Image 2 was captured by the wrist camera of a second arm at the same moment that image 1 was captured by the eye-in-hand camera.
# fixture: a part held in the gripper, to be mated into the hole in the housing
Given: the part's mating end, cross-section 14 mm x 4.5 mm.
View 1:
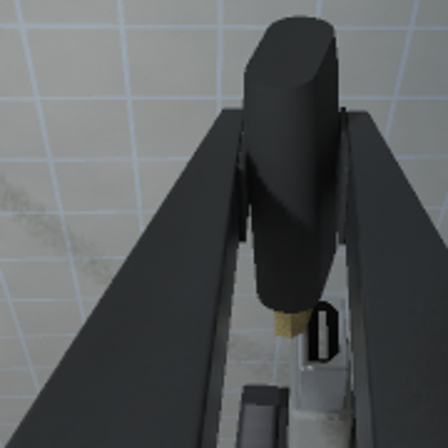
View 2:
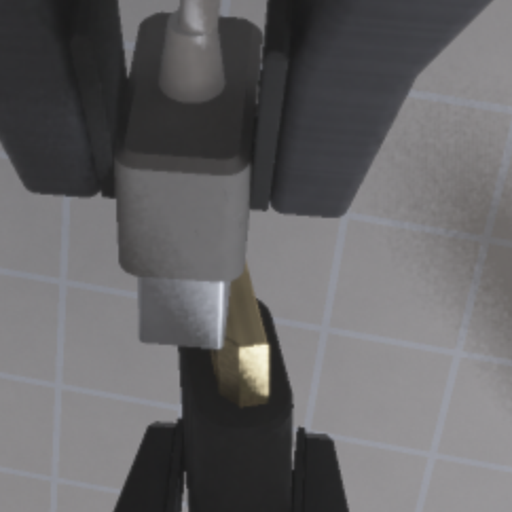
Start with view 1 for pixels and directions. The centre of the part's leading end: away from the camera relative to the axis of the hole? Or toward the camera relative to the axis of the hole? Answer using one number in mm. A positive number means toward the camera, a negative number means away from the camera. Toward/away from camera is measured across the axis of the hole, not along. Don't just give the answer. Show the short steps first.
View 1: tip at (299, 308), hole at (323, 330)
View 2: tip at (232, 294), hole at (189, 279)
Let g be the gap along the axis, d the offset away from view 1's camera, and s the offset to the right in view 1
s ≈ -4.1 mm
In view 1 it looks 3.4 mm out along the axis: 0.71 g + 0.7 d + 0.01 s = 3.4
In view 2 it looks 1.5 mm out along the axis: 0.68 g - 0.73 d - 0.04 s = 1.5
Solving: g = 3.5 mm, d = 1.4 mm
Answer: -1.4
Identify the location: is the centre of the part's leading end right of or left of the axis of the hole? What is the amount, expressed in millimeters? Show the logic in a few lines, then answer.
Tip at (299, 308), hole at (323, 330)
Gap along the axis ≈ 3.5 mm
Pushed straight in, it lands at (299, 323)
Its miss has a component of 24.1 px left
Scale that way ≈ 5.91 px/mm
Offset = 24.1 / 5.91 = 4.1 mm
Answer: 4.1 mm left
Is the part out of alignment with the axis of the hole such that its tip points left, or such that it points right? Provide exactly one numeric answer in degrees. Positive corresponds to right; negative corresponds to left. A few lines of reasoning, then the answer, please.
Tip at (299, 308)
30 mm back along its center line: (294, 165)
If it were straight, that would be at (304, 159)
The difference has a component of 9.4 px left
At about 6.85 px/mm, that's 9.4 / 6.85 = 1.4 mm
Its back end leans asin(1.4 / 30) = 3° that way, so its tip points right
Answer: 3
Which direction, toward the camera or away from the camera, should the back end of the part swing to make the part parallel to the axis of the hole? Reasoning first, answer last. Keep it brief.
If it were straight, the part would be seen about 47° from end-on
It's seen about 44° from end-on
Its back end leans 47 - 44 = 3° toward the camera, so its tip points away from the camera
Answer: away
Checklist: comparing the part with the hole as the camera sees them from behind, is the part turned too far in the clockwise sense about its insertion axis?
Yes
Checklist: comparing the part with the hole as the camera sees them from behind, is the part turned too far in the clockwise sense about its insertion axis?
Yes
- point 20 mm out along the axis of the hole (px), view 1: (328, 238)
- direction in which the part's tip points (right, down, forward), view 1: [0.04, 0.75, 0.65]
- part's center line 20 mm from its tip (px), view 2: (234, 425)
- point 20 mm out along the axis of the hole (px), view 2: (188, 407)
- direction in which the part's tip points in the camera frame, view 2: [0.00, -0.72, -0.69]
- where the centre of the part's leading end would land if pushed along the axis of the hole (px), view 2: (233, 270)
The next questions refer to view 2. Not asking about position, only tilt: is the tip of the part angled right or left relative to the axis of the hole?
left
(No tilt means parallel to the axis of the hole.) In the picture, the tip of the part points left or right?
left
